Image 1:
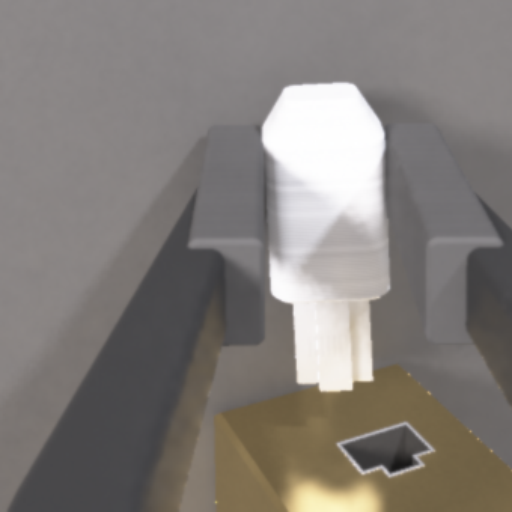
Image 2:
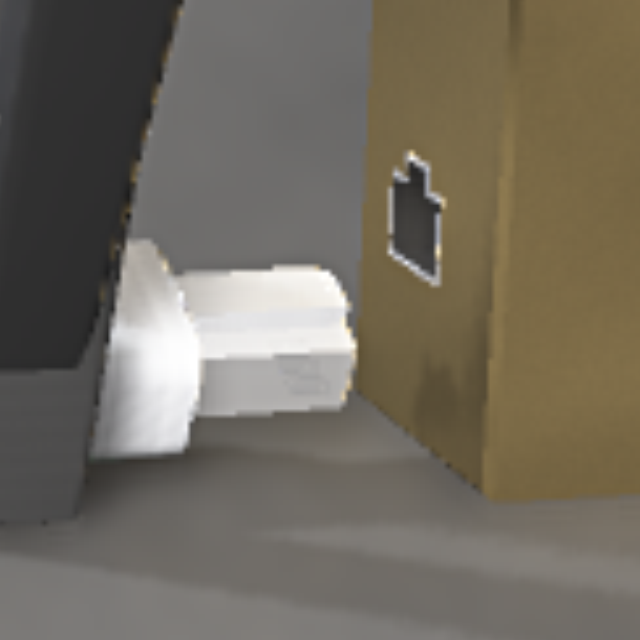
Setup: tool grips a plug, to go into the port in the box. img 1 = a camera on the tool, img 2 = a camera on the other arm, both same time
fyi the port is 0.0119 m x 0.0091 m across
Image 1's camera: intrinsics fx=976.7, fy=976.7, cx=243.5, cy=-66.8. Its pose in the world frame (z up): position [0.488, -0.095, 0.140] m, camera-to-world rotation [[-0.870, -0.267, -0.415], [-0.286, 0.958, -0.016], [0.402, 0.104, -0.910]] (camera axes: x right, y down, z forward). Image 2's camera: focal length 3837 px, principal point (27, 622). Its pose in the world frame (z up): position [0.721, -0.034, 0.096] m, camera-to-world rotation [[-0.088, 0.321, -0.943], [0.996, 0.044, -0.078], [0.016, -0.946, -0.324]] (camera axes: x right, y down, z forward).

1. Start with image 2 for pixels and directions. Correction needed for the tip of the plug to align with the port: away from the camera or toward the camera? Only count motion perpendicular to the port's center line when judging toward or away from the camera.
away

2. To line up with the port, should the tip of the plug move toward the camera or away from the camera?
away

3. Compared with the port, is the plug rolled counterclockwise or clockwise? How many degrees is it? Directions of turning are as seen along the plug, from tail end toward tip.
clockwise, 25 degrees

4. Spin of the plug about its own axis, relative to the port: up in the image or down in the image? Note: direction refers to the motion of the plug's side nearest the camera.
down

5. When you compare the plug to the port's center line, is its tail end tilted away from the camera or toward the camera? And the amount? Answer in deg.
toward, 2 degrees

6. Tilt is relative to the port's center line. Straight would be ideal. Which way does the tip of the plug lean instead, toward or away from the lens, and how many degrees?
Away from the lens, 2°

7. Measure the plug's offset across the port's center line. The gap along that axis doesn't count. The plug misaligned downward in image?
Yes

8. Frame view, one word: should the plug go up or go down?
up
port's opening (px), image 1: (385, 447)
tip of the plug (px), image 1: (333, 370)
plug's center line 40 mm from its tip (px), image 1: (322, 128)
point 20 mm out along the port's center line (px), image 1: (385, 324)
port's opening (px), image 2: (415, 227)
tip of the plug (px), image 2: (330, 336)
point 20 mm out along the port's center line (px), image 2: (198, 236)
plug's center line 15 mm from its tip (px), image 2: (168, 347)
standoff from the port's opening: 8.9 mm
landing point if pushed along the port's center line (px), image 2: (426, 332)
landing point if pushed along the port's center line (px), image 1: (333, 423)
